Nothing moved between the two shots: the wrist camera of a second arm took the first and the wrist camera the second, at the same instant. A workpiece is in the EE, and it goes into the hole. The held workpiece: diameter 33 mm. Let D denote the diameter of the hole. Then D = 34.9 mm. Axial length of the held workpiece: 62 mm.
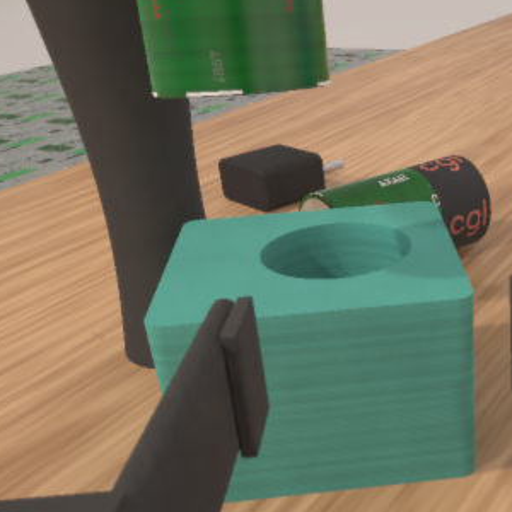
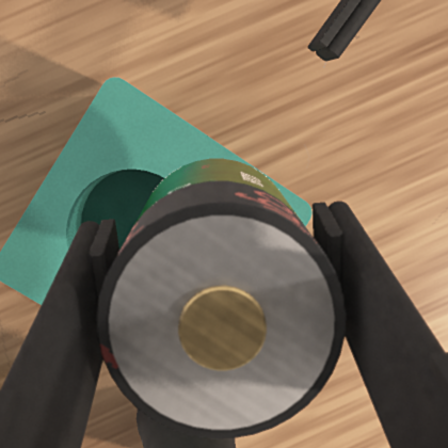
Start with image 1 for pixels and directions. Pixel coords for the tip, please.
(243, 90)
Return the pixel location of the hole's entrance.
(336, 248)
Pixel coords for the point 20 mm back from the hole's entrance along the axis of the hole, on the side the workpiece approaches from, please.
(327, 162)
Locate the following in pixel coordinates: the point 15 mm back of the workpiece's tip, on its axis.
(232, 4)
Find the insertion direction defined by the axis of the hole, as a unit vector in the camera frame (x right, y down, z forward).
[0.05, 0.86, 0.50]
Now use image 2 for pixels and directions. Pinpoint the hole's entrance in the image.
(132, 235)
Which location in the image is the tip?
(216, 235)
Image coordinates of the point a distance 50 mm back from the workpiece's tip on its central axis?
(220, 302)
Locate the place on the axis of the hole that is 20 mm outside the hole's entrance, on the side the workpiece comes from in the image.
(130, 243)
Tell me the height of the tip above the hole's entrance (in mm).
38 mm
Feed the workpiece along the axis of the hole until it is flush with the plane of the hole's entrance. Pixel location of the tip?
(204, 221)
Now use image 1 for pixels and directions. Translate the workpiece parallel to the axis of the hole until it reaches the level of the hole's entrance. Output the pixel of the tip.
(271, 276)
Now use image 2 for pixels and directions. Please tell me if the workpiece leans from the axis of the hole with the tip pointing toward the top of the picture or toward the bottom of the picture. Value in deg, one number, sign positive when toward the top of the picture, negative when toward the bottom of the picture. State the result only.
+5.8
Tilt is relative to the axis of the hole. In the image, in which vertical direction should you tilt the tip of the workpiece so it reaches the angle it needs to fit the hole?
Down
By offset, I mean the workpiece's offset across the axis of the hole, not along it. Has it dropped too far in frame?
No
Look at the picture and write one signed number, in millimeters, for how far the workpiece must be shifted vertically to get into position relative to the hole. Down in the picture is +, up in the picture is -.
+3 mm
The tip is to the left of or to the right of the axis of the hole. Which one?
Right
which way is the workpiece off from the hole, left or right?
right
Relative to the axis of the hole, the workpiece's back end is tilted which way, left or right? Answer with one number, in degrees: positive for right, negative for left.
-4.2
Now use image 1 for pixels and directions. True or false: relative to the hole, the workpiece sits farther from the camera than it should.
False
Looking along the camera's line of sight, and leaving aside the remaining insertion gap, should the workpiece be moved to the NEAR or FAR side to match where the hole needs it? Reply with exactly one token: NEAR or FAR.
FAR
